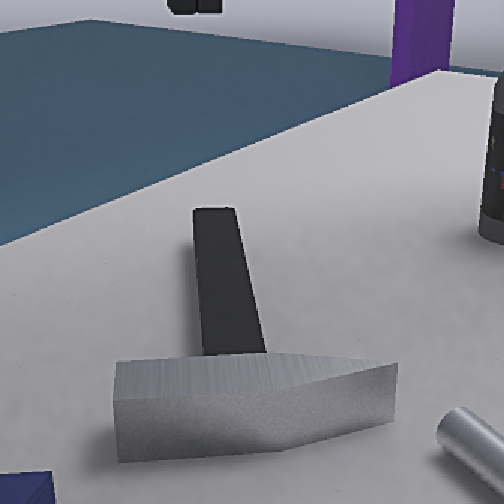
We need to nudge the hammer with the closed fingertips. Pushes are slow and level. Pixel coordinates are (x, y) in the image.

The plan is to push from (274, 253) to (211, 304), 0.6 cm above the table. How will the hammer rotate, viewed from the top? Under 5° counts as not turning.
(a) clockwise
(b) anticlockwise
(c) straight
b
